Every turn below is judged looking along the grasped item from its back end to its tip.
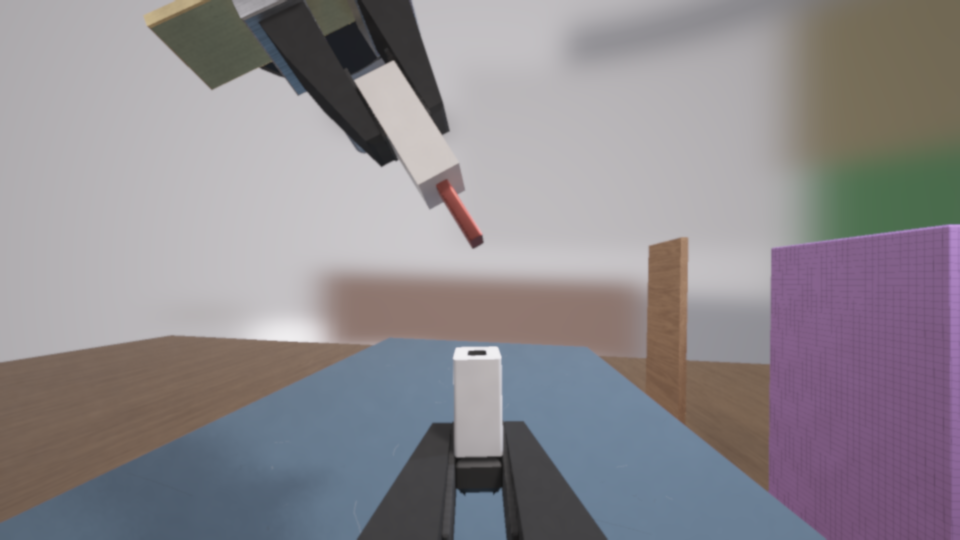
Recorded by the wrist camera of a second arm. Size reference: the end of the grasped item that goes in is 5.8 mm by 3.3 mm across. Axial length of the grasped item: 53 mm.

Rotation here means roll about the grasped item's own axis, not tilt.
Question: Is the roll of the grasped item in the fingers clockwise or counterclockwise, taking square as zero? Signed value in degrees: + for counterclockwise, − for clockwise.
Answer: 0
